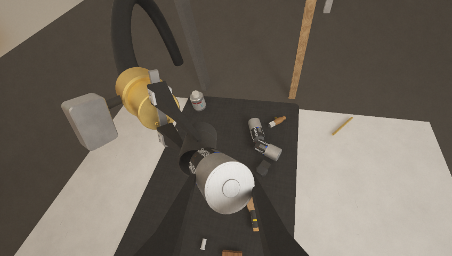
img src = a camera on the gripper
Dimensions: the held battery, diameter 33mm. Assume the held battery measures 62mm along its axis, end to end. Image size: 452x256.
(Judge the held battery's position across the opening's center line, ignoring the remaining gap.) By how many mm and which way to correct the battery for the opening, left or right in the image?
10.4 mm left
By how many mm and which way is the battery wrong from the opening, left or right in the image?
10.4 mm right
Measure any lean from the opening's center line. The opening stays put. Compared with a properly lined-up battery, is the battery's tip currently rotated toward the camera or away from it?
The tip is rotated 29° away from the camera.
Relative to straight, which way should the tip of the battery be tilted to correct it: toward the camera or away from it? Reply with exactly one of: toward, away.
toward
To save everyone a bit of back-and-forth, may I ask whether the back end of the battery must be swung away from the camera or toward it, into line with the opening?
Away
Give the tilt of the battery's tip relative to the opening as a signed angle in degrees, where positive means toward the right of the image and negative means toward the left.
-14°
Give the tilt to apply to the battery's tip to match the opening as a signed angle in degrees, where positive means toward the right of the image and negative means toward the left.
+14°
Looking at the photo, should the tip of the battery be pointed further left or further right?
It should be pointed further right.
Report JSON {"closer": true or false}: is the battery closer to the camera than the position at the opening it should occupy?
{"closer": true}
